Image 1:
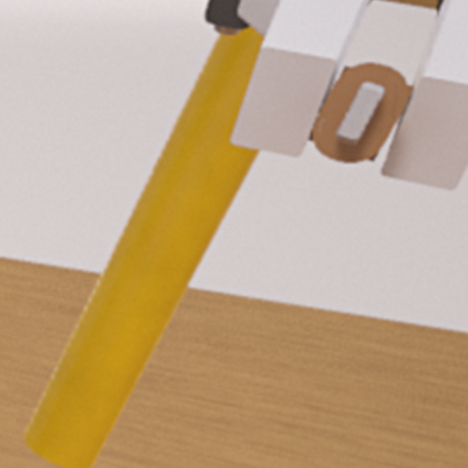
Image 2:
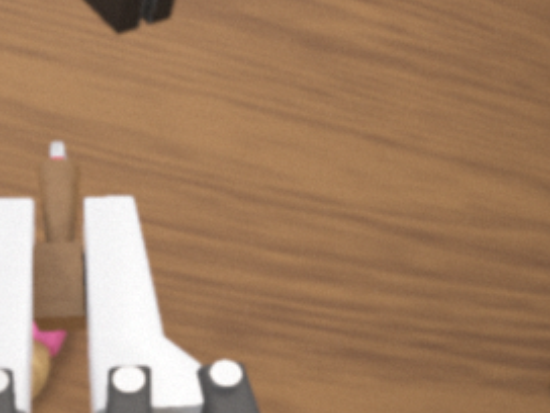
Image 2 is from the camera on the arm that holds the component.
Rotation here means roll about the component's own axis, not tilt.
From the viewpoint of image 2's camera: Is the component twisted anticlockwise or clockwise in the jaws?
Anticlockwise

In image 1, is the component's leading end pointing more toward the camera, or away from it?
Toward

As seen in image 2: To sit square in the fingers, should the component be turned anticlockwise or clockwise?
Clockwise

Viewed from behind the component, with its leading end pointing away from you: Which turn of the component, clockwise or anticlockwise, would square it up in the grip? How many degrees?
Clockwise, 6°

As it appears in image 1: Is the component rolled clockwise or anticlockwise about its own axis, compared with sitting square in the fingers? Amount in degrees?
Clockwise, 6°
